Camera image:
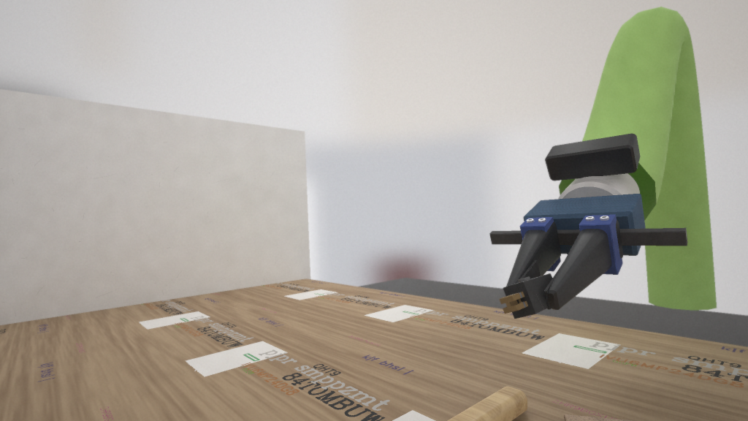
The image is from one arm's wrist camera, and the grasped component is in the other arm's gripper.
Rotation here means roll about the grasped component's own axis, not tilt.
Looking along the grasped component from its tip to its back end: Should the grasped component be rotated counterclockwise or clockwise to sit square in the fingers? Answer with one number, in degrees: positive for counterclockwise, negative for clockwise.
-20
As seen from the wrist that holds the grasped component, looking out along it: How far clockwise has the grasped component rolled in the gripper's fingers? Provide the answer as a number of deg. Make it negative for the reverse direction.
20
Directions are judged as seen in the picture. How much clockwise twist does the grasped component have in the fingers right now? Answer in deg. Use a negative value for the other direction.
-20
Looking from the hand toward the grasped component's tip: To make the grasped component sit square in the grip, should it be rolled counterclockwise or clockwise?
Counterclockwise
